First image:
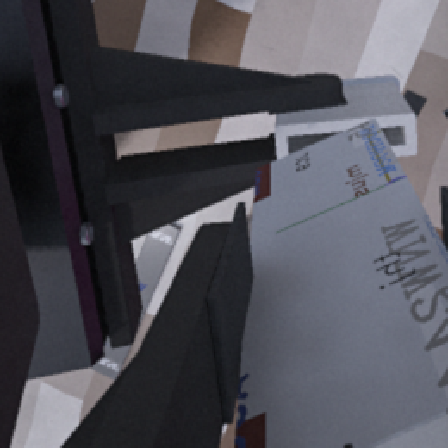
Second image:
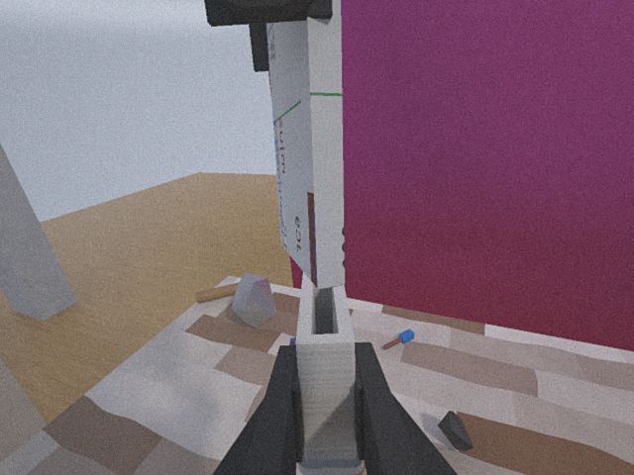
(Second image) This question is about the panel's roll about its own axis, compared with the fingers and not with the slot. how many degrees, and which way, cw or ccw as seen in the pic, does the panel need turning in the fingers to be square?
18° cw
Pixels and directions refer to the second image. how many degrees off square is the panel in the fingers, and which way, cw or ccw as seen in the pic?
18° ccw
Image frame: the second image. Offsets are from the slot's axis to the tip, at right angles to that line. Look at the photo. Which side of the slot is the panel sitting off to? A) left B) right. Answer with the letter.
A
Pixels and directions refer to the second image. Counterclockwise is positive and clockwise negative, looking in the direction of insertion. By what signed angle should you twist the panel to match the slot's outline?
-18°
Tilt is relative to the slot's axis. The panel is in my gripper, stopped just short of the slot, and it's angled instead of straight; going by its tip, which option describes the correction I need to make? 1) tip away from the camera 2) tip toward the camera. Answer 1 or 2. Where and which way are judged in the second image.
1
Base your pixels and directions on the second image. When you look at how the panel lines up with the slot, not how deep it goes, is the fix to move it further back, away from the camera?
Yes
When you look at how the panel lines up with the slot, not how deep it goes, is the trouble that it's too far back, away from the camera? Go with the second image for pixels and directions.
No
